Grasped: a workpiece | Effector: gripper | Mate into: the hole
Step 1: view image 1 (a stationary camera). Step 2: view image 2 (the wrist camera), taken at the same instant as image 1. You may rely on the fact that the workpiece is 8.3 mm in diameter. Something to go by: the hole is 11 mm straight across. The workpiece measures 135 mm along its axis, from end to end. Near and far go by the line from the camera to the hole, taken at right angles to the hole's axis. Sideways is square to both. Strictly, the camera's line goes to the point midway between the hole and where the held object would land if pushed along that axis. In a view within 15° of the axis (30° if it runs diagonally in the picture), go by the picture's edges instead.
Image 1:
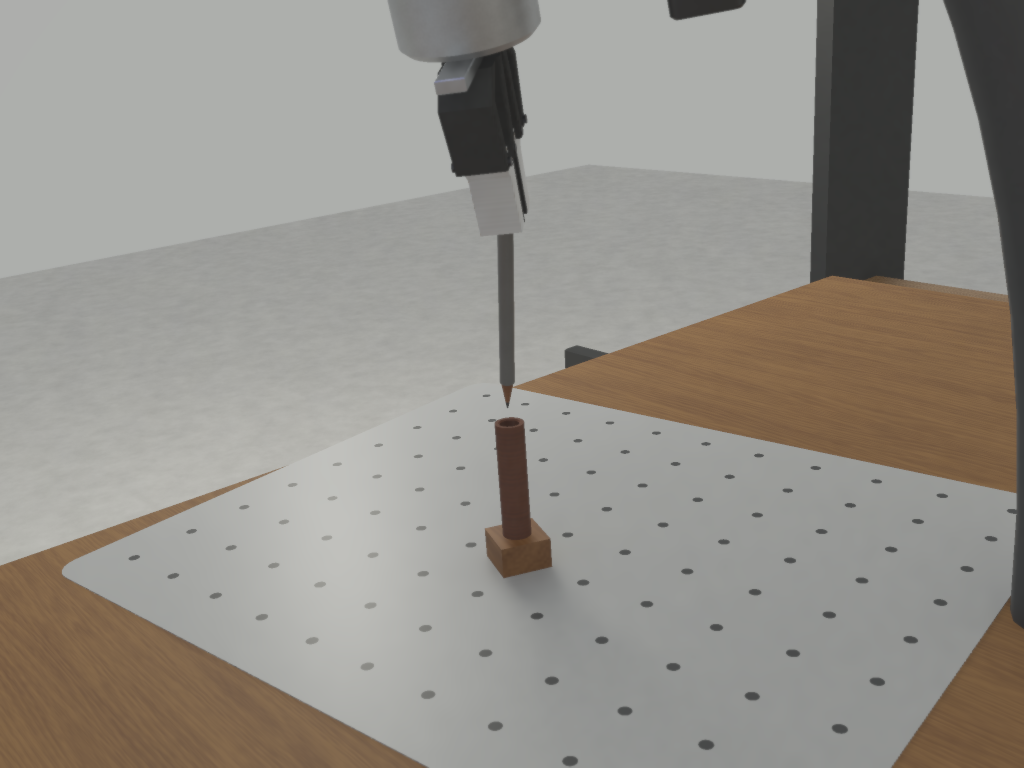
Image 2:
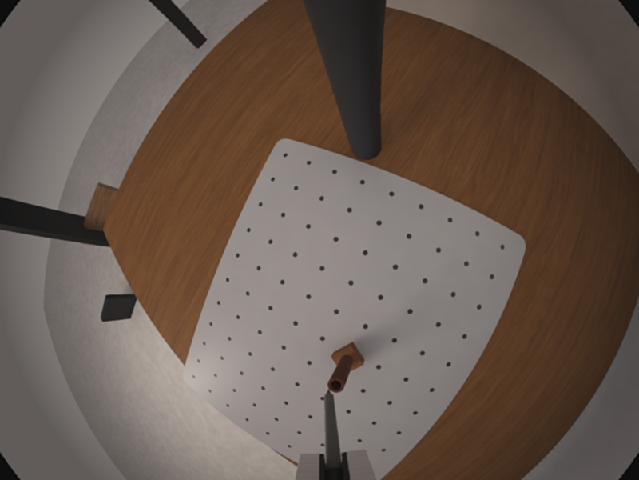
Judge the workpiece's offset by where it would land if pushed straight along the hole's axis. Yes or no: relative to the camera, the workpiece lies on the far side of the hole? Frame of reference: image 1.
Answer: Yes
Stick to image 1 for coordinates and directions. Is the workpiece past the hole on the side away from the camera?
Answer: Yes
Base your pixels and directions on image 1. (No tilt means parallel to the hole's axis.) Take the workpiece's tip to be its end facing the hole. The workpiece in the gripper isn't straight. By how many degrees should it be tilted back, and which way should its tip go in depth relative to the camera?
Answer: 16°, tip toward the camera
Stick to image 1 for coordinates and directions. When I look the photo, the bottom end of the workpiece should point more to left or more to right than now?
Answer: right
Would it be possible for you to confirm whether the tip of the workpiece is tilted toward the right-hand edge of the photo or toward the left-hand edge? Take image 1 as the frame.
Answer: It is tilted toward the left-hand edge.
